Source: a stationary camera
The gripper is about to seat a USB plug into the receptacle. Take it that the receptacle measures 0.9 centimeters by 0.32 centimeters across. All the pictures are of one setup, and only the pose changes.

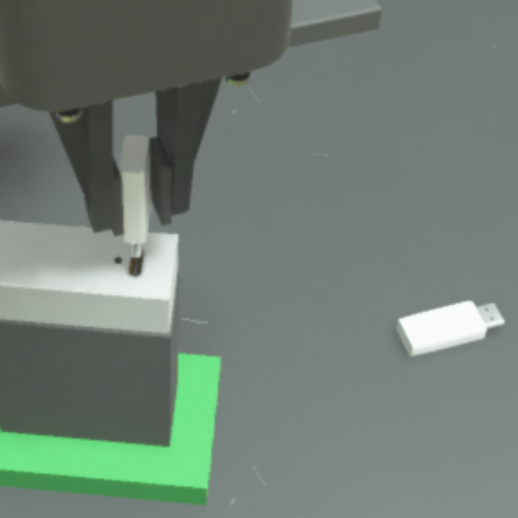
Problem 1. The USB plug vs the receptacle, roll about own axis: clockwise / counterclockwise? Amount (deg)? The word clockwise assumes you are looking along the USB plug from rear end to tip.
0°
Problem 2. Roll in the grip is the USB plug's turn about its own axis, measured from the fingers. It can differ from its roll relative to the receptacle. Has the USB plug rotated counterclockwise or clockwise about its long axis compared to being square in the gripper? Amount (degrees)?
clockwise, 23°
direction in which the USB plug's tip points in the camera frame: [0.01, 0.59, 0.81]
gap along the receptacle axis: 6 mm

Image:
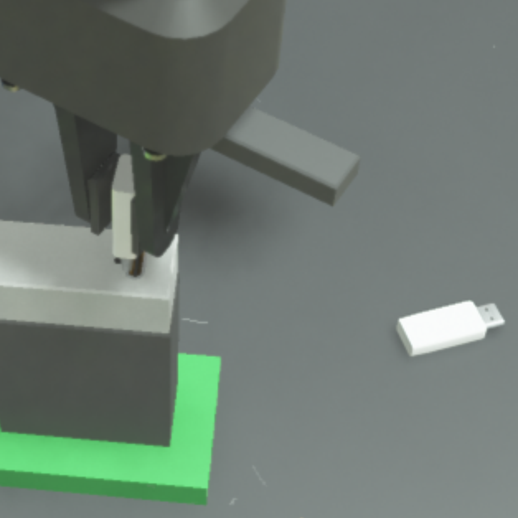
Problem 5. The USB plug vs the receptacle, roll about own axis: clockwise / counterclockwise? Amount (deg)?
clockwise, 3°
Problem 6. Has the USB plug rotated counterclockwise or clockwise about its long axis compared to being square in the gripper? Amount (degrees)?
counterclockwise, 23°
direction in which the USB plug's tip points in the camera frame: [-0.01, 0.57, 0.82]
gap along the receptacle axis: 0 mm

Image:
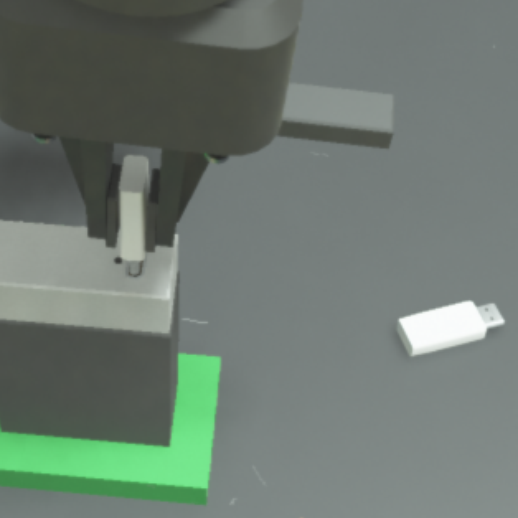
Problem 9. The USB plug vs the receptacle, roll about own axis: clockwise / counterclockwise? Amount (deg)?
0°
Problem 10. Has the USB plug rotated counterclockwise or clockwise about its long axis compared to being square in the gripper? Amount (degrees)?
0°
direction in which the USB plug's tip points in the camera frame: [0.00, 0.59, 0.81]
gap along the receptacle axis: 0 mm

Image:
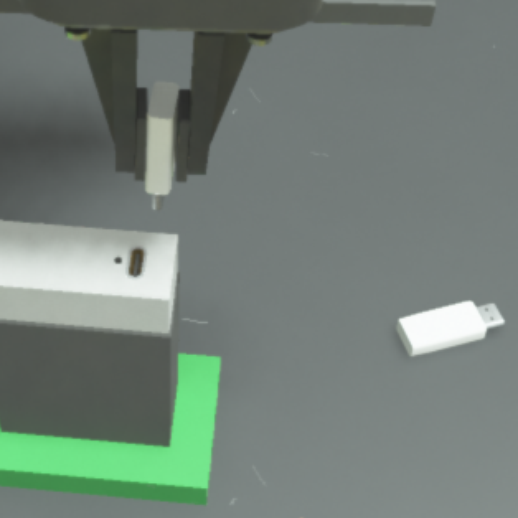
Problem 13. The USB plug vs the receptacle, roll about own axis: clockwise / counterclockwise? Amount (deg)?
clockwise, 2°
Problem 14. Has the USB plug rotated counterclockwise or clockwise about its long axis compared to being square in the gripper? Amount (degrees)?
clockwise, 7°
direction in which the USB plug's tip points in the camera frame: [-0.03, 0.59, 0.81]
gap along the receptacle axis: 19 mm

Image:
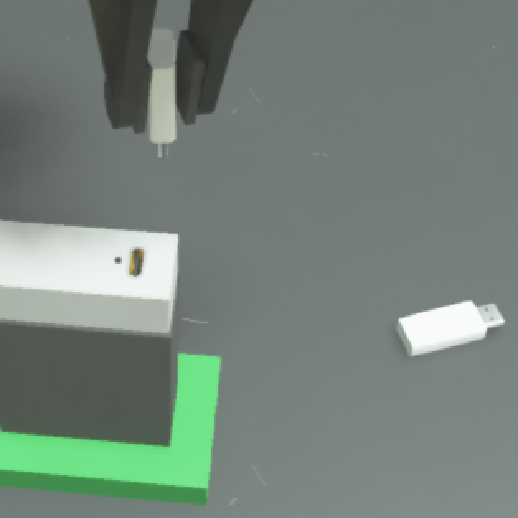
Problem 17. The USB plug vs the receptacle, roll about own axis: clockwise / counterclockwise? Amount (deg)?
counterclockwise, 6°
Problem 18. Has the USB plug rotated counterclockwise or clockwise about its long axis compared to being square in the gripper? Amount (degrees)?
clockwise, 18°
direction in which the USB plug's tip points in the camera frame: [0.02, 0.52, 0.85]
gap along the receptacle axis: 30 mm
